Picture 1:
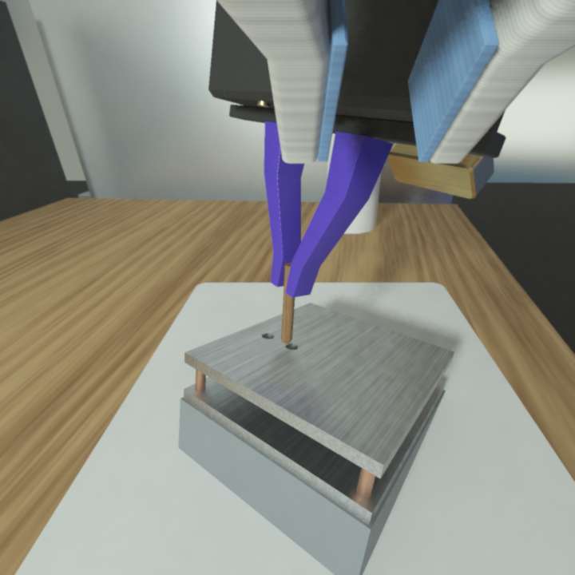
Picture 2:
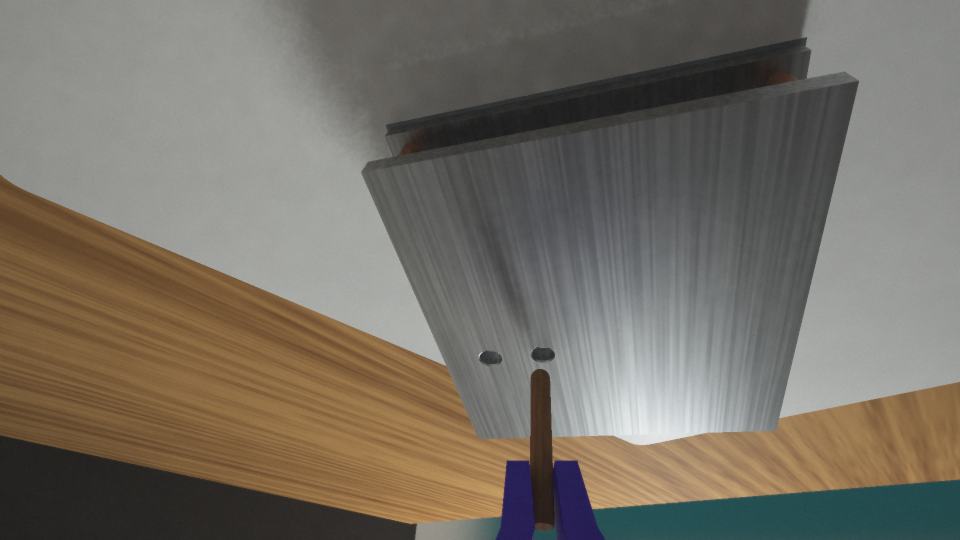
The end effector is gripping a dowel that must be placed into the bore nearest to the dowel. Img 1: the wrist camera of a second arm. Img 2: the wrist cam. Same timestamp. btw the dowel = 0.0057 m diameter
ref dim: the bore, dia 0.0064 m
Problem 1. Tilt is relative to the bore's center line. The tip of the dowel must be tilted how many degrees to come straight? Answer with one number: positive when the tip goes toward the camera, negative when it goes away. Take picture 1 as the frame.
+6°
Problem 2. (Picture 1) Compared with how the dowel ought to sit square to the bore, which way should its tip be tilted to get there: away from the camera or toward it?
Toward it
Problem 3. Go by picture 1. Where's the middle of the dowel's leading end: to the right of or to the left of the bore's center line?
left
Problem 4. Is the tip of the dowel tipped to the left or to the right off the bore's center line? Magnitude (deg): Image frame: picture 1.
right, 3°
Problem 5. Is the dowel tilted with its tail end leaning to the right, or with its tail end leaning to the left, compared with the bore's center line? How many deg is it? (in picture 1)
left, 3°
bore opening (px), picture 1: [291, 346]
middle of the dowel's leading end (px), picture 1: [286, 342]
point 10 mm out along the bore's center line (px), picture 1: [294, 328]
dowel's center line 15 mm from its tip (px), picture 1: [288, 316]
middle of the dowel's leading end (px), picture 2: [540, 370]
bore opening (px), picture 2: [542, 354]
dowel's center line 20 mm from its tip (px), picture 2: [541, 435]
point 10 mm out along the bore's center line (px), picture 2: [542, 382]
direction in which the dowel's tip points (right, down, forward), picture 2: [0.08, -0.72, 0.69]
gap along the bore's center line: 2.9 mm
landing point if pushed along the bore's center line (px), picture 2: [540, 362]
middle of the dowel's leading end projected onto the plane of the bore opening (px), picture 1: [285, 347]
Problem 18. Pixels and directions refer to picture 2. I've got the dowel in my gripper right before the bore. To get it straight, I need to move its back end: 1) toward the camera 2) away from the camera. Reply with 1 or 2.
1
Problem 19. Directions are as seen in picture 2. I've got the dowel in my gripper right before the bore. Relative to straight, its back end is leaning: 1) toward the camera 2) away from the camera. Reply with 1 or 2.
2
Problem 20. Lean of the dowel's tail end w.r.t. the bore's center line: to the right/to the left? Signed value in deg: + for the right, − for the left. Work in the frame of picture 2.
2
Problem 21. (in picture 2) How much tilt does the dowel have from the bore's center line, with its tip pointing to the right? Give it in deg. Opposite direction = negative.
-2
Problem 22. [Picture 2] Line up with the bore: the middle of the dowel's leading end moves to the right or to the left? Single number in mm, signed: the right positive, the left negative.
0.6
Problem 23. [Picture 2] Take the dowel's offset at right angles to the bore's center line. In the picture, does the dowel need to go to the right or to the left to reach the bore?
It needs to go to the right.
